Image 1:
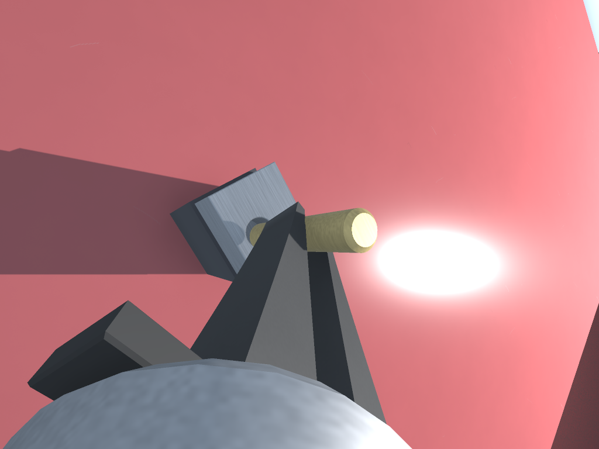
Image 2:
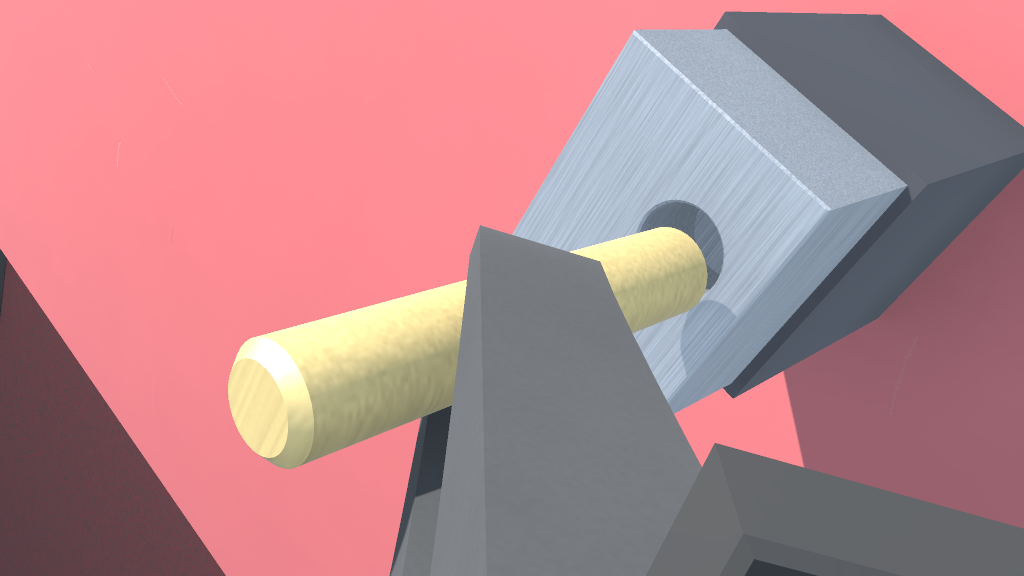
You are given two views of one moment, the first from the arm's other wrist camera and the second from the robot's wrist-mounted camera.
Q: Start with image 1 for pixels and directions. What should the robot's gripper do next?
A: Move the held peg 2.7 mm toward the top of the picture and 3.0 mm away from the viewer. Then push it straight in.
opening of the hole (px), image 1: [260, 232]
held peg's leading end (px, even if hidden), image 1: [260, 236]
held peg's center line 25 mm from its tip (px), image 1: [280, 235]
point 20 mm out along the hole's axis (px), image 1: [275, 230]
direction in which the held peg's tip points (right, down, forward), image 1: [-0.52, 0.07, 0.85]
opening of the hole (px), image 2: [677, 251]
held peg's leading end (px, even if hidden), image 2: [674, 268]
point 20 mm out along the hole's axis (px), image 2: [614, 271]
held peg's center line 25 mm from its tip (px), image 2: [589, 297]
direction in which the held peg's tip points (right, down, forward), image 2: [0.67, -0.20, 0.72]
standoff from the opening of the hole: 7.0 mm
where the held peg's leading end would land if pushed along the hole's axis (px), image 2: [695, 262]
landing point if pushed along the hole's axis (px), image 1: [256, 237]
